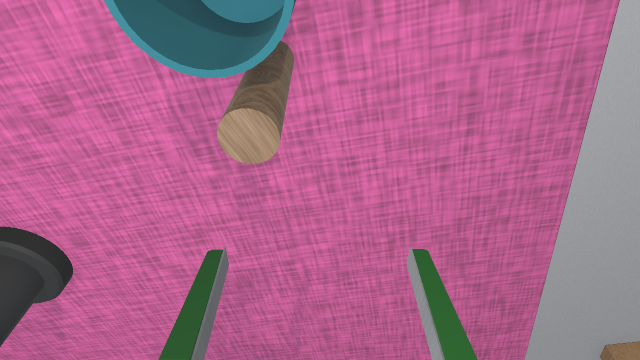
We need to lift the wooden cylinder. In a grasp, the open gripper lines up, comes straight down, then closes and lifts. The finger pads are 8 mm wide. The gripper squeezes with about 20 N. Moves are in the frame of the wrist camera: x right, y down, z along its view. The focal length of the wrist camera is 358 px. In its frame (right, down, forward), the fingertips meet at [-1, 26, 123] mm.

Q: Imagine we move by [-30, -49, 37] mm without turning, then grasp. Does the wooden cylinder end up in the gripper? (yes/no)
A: yes

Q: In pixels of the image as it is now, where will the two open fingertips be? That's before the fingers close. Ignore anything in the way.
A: [182, 129] and [321, 129]

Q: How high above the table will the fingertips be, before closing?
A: 103 mm

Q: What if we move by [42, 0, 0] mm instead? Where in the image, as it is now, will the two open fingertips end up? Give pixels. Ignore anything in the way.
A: [349, 256] and [529, 255]

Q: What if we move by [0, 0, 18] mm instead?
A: [239, 246] and [396, 245]

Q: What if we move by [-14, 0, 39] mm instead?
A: [219, 237] and [356, 237]

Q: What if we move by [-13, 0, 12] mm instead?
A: [200, 249] and [364, 248]
